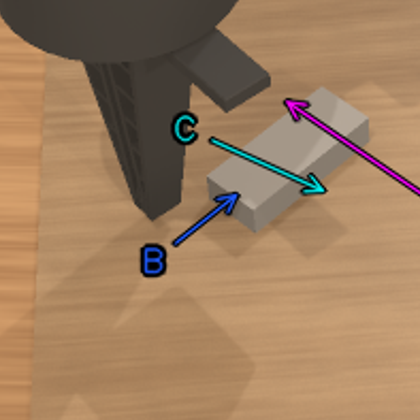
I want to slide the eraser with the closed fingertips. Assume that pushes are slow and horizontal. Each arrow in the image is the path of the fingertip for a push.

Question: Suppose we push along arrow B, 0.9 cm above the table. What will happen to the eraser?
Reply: It slides along with almost no turn.
